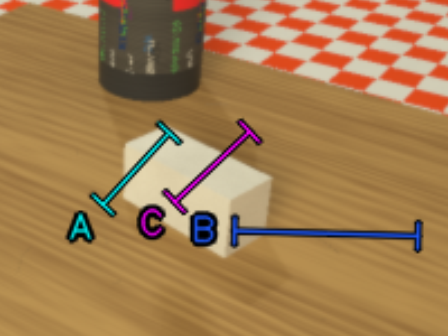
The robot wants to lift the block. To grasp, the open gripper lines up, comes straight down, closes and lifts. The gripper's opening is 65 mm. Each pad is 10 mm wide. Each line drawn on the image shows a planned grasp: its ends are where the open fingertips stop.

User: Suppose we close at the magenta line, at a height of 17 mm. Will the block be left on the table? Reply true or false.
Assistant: false
